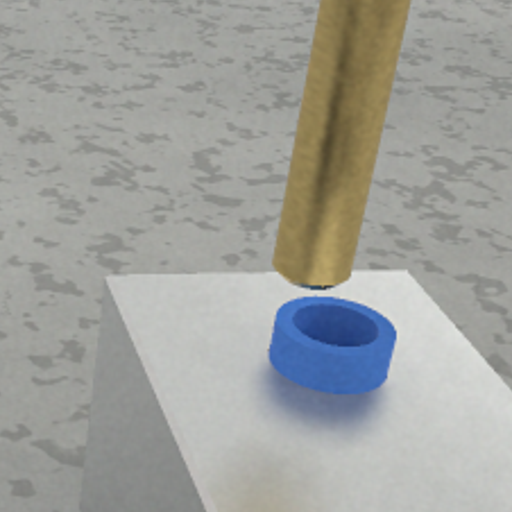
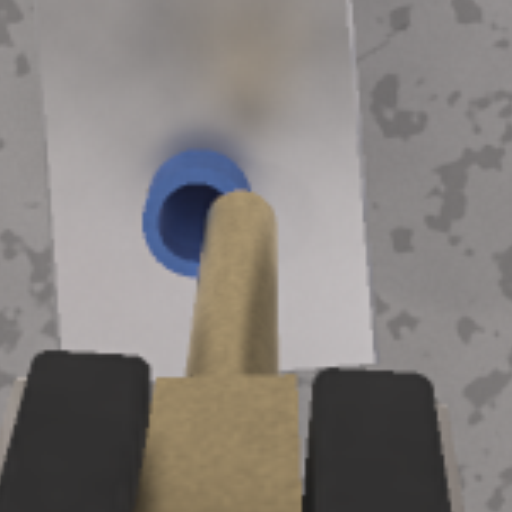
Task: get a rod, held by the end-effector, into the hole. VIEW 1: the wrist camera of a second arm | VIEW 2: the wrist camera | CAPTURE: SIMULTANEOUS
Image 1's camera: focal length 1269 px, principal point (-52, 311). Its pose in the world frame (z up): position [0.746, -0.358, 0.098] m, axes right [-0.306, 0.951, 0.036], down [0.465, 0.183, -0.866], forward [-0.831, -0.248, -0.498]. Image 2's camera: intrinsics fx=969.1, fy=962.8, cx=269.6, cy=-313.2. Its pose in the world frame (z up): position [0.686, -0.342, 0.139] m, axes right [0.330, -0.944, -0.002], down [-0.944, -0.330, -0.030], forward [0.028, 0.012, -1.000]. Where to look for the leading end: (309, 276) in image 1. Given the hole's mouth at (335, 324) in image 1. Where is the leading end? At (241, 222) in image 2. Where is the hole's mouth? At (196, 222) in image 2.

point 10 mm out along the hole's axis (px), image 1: (356, 231)
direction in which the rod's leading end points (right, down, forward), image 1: [-0.04, 0.87, 0.50]
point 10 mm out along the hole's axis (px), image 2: (188, 278)
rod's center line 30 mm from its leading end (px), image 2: (226, 461)
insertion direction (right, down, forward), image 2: [0.00, 0.03, 1.00]
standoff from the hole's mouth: 7.3 mm
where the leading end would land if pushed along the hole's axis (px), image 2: (243, 186)
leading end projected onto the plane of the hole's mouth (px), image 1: (295, 344)

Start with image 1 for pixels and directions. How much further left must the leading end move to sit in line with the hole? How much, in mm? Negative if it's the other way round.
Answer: -3.2

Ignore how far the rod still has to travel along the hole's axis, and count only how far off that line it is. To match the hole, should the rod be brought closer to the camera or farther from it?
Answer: Farther

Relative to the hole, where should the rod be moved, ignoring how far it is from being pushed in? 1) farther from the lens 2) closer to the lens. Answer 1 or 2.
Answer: 1

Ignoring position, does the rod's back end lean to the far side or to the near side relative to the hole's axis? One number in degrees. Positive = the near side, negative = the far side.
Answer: 0.0
